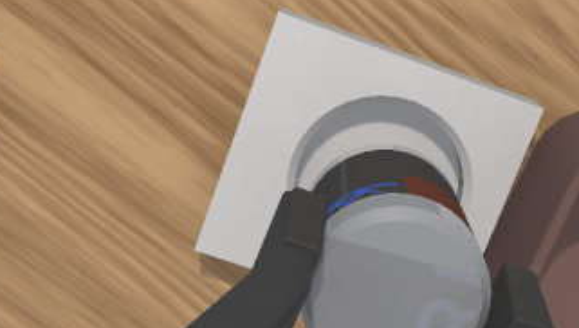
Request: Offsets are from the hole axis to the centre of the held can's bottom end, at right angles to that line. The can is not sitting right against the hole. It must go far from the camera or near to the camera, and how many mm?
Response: Near to the camera, by 3 mm.
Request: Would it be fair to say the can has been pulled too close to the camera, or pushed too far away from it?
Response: pushed
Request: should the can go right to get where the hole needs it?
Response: yes
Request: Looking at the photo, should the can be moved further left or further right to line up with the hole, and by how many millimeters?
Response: Further right, 1 mm
